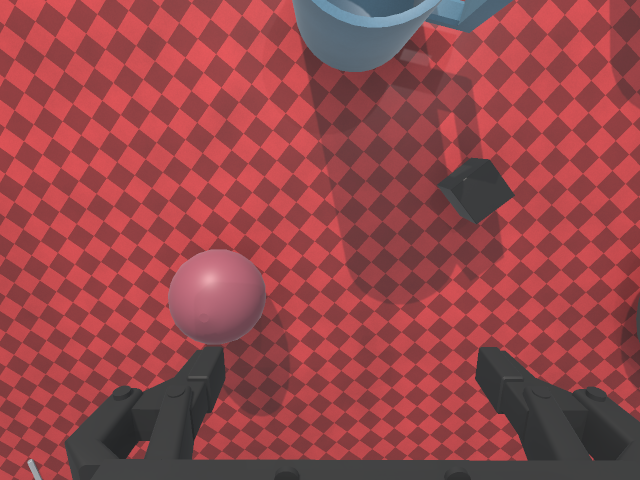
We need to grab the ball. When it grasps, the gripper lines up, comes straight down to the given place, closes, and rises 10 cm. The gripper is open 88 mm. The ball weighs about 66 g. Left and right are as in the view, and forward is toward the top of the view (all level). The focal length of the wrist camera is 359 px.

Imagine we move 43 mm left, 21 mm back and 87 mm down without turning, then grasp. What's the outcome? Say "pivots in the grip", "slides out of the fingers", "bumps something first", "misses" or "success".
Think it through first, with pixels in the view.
Open fingertips: (194, 307) and (340, 308)
Their height above the table: 45 mm
Way in: a finger hits the ball at (185, 318).
Answer: bumps something first

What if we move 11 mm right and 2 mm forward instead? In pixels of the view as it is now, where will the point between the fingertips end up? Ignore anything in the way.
(383, 357)

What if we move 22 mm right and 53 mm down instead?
(386, 299)

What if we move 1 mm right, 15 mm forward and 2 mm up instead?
(355, 327)

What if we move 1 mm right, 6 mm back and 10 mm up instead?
(355, 396)

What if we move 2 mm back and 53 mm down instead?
(342, 302)

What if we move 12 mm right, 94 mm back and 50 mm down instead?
(361, 459)

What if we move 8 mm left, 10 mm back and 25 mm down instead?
(326, 348)
